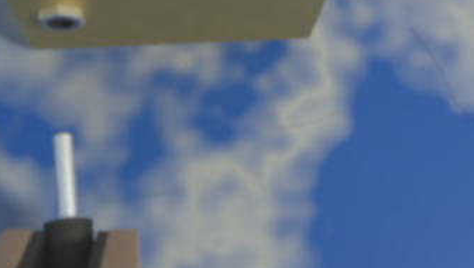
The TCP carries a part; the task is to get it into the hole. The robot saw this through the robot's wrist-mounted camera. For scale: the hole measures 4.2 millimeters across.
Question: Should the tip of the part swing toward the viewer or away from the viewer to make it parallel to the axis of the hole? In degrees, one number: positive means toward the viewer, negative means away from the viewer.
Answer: +1.0
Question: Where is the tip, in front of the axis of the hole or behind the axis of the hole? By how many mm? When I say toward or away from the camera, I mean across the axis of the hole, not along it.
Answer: 0.0 mm
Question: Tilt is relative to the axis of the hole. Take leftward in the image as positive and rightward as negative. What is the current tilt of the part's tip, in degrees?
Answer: 3.3°
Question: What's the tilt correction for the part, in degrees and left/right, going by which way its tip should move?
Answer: 3.3° right
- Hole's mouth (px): (61, 23)
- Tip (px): (62, 134)
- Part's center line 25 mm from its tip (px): (70, 257)
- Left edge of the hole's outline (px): (51, 23)
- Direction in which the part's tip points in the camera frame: [-0.11, -0.96, 0.27]
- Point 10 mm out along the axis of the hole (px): (62, 68)
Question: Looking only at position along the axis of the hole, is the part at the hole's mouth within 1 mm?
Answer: No
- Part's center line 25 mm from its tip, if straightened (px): (62, 258)
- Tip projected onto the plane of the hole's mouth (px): (61, 23)
